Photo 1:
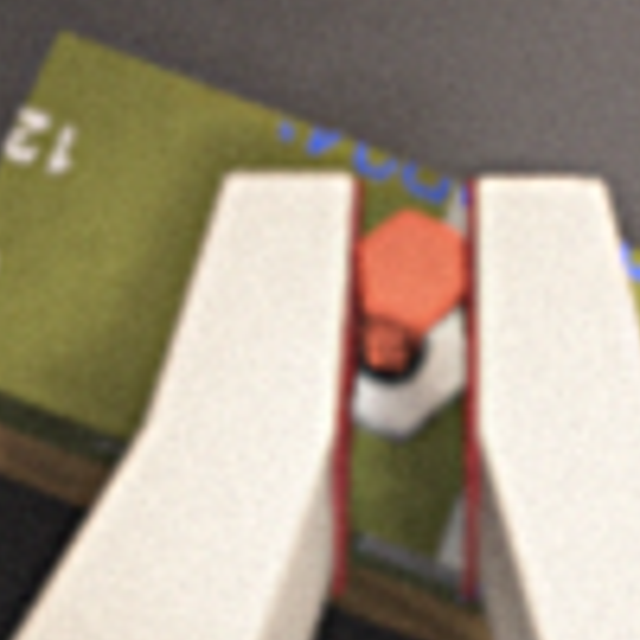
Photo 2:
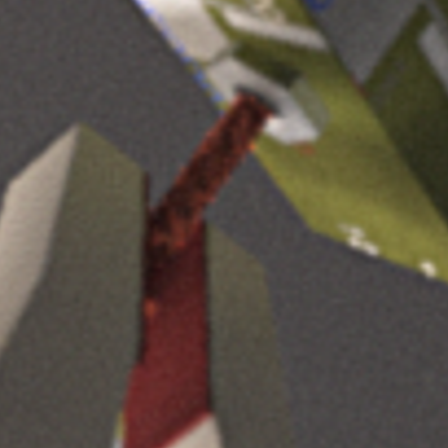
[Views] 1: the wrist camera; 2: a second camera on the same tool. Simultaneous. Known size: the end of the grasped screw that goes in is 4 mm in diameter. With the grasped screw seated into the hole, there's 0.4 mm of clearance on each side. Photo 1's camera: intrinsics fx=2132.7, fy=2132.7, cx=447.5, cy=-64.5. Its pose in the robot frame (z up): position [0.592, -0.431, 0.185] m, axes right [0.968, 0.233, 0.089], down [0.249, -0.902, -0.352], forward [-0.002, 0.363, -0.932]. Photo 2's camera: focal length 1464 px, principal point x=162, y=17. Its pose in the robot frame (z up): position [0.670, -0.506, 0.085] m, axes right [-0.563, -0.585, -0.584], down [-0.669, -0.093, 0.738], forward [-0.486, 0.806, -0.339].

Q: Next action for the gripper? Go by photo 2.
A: It's lined up and straight, so slide it straight in.
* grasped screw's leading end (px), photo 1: x=389, y=340
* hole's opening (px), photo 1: x=389, y=346
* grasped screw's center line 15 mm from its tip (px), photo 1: x=404, y=297
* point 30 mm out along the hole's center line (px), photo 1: x=423, y=251
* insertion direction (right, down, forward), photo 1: [-0.09, 0.35, 0.93]
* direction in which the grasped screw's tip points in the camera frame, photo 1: [-0.09, 0.35, 0.93]
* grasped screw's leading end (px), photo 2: x=255, y=106
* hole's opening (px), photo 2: x=258, y=104
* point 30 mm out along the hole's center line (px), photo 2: x=58, y=374
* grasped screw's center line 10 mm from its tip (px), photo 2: x=192, y=191
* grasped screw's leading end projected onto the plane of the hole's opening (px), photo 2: x=256, y=104
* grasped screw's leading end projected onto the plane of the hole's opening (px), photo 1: x=389, y=341
